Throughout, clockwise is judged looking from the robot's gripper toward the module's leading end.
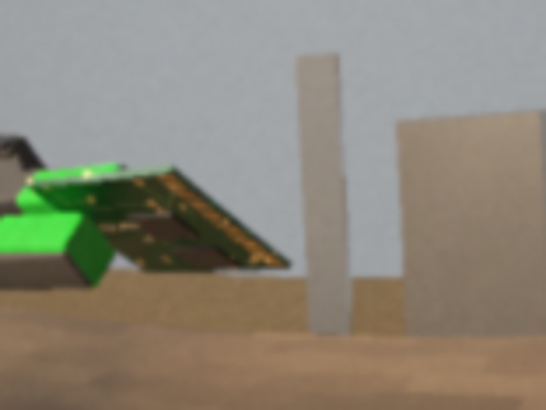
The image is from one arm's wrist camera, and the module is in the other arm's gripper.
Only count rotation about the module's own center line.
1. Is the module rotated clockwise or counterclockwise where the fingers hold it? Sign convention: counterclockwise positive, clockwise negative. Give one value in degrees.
-17

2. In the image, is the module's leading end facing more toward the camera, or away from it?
Toward
